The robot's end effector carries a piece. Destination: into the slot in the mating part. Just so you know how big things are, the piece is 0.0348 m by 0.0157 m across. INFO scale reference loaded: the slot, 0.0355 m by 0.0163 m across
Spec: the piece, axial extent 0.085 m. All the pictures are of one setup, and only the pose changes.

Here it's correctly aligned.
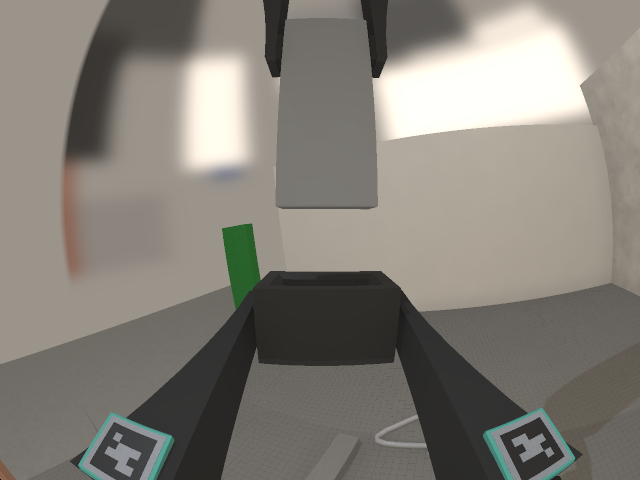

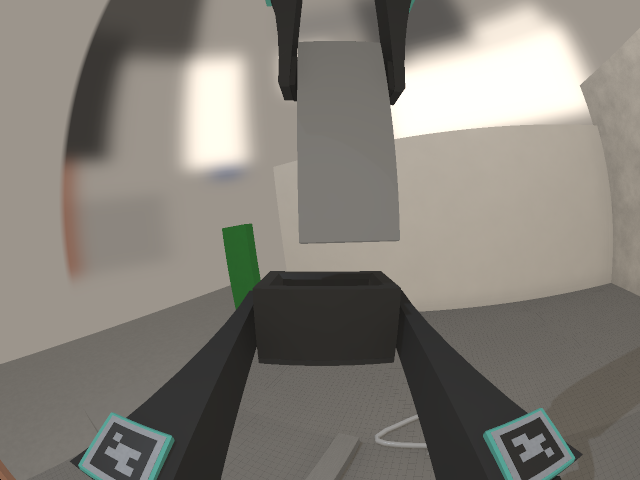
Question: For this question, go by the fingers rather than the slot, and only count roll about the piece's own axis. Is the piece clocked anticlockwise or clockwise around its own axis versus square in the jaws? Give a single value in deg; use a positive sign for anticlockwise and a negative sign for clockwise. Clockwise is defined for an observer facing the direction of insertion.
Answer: -1
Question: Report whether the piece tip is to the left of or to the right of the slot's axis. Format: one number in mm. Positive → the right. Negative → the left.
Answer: 8.1

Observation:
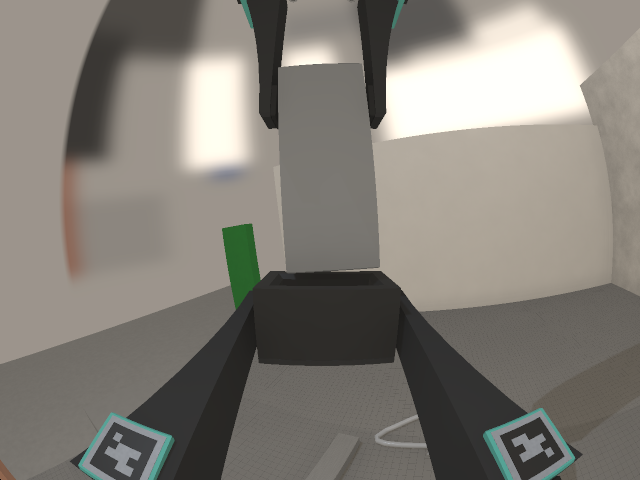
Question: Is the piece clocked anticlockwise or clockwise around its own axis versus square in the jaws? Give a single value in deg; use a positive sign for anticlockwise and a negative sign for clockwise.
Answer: 0
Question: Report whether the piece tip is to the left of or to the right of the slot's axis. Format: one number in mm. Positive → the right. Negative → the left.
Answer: 2.4

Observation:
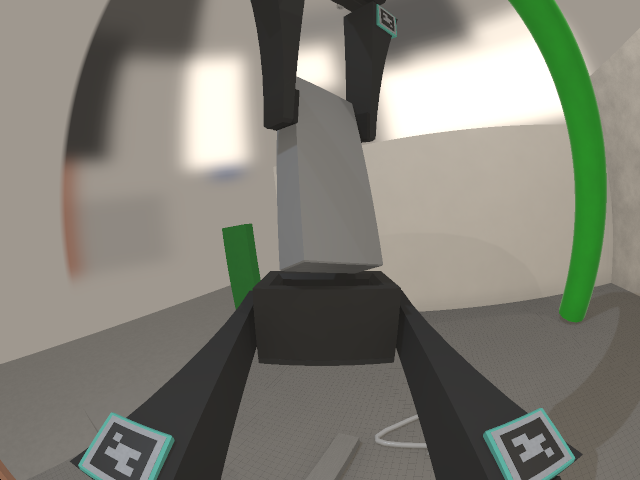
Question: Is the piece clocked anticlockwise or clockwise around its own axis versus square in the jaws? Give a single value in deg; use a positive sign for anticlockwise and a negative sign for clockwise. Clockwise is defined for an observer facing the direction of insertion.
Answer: 1
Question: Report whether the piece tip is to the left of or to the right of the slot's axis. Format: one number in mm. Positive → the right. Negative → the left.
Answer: 2.9
